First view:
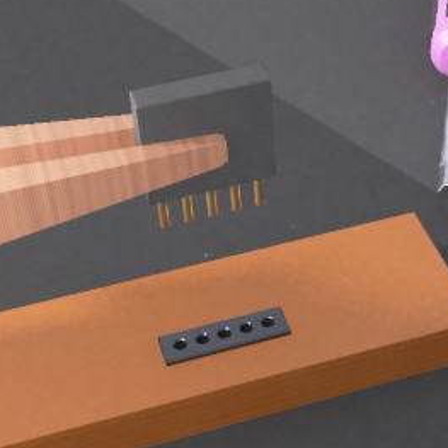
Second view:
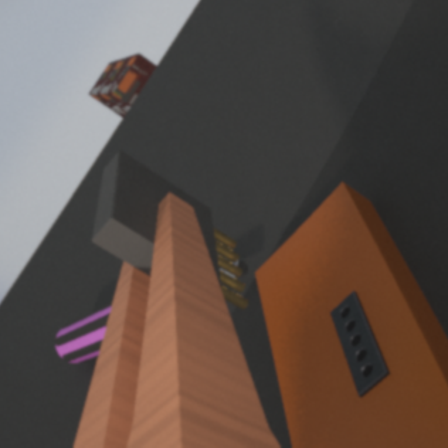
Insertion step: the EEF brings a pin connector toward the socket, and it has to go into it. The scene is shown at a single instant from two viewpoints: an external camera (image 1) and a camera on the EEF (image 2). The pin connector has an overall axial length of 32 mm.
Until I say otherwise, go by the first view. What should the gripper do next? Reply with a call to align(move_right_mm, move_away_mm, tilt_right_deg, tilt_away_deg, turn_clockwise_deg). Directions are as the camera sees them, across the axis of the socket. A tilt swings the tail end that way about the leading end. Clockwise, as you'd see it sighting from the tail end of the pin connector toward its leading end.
align(0.0, 0.3, 0, 0, 0)
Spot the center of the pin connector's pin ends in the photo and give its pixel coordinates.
(212, 213)
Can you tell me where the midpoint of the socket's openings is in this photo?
(224, 332)
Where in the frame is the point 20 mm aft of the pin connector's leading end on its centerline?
(205, 136)
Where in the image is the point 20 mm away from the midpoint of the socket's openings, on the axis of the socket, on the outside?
(217, 267)
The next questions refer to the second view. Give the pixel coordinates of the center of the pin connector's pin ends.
(239, 273)
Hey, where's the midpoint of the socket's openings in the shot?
(355, 339)
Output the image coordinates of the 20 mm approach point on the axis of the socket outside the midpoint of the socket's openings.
(292, 305)
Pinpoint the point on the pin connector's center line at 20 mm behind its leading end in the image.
(160, 225)
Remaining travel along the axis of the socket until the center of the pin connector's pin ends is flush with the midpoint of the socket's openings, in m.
0.0354 m
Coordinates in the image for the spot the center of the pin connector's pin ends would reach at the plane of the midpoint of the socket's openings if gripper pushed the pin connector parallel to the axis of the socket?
(356, 339)
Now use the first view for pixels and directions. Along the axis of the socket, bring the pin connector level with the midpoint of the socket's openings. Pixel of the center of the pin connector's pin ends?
(224, 333)
